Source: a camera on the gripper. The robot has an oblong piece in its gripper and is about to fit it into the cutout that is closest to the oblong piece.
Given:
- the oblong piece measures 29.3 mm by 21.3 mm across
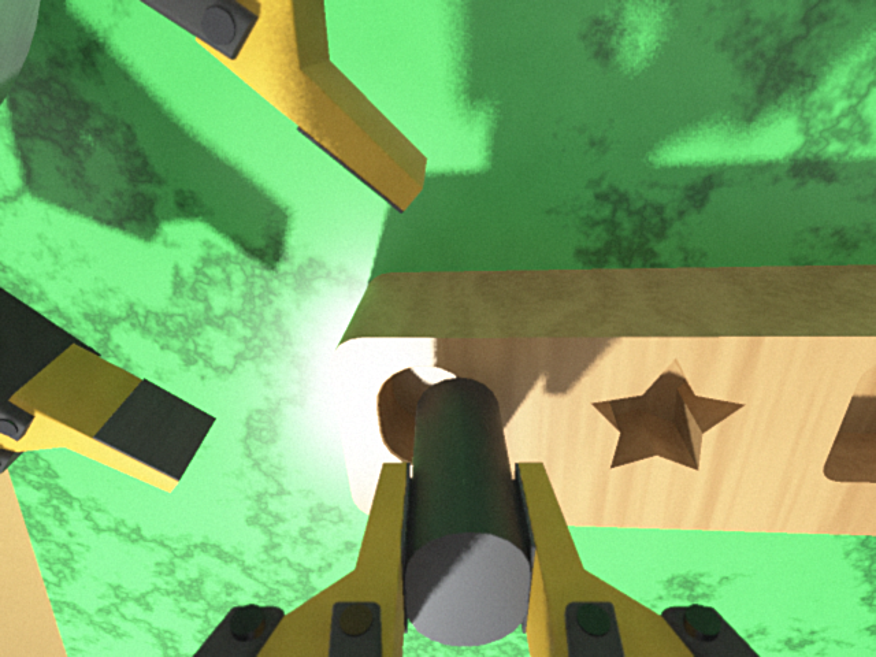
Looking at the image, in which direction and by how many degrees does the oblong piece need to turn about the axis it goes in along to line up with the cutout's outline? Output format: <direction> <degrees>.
counterclockwise 3
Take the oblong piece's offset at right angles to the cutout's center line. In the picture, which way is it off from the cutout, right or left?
right
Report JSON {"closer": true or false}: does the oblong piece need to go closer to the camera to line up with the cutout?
{"closer": false}
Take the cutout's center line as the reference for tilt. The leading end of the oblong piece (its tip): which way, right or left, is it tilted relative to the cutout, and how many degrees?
Left, 5°
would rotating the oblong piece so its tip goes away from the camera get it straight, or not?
no
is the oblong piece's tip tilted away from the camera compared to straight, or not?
yes
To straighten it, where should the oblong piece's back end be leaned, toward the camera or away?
It should be leaned away from the camera.
